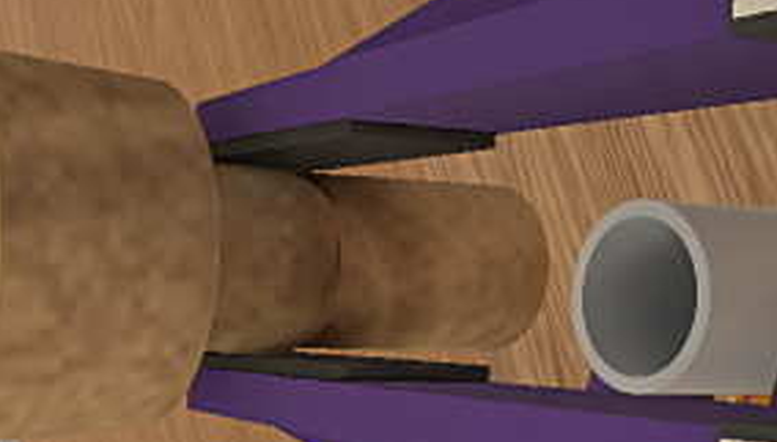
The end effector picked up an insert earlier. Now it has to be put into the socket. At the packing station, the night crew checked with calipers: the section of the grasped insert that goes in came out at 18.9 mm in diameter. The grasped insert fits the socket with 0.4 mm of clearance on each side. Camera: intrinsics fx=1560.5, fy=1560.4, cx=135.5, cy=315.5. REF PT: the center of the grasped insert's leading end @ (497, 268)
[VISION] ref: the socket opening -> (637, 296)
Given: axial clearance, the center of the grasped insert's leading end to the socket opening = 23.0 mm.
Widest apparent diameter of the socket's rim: 162 px
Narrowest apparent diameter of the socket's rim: 115 px
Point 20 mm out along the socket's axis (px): (503, 292)
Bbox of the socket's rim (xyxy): [581, 215, 697, 377]
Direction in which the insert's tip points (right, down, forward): [0.91, 0.02, 0.42]
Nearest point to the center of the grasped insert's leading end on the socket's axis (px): (483, 291)
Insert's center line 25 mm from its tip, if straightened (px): (307, 260)
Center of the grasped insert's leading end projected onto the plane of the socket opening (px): (652, 275)

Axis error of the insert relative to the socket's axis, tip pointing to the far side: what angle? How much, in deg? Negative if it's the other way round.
0
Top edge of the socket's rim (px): (640, 215)

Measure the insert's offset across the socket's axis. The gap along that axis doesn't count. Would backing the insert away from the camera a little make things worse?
No

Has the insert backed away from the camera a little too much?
No

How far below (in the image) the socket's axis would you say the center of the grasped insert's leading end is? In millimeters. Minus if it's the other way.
-2.6

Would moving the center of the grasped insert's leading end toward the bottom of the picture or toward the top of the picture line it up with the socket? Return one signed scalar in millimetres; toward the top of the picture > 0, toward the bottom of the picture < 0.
-2.6
